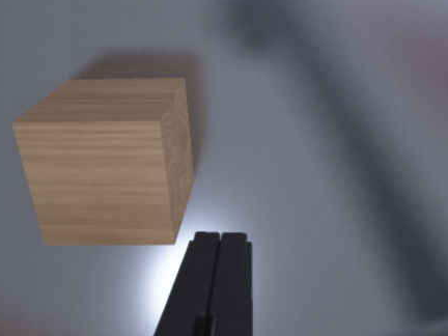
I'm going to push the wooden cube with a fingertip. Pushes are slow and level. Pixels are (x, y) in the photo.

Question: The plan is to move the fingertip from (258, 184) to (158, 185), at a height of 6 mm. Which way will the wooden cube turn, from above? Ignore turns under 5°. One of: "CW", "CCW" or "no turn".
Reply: CW
